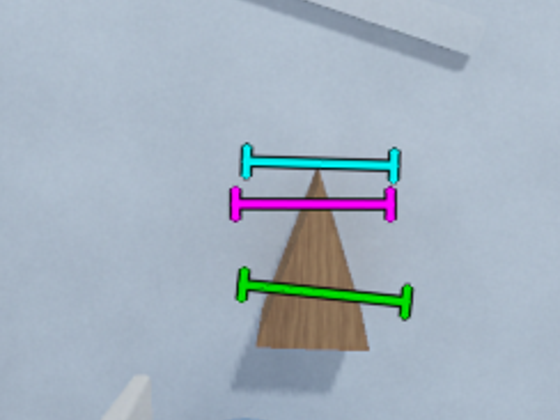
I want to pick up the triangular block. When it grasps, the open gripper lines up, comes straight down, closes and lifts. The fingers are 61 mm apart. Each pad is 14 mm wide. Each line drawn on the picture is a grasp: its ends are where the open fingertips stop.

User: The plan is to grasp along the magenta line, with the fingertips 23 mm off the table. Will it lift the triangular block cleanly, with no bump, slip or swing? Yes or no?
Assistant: Yes
